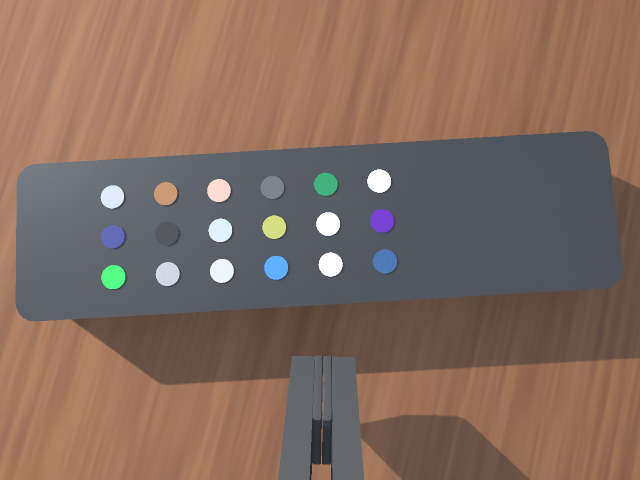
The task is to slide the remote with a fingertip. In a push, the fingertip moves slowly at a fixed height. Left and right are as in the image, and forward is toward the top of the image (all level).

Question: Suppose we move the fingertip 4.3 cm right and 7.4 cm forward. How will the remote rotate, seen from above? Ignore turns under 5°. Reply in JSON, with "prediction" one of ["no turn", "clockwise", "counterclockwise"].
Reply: {"prediction": "counterclockwise"}
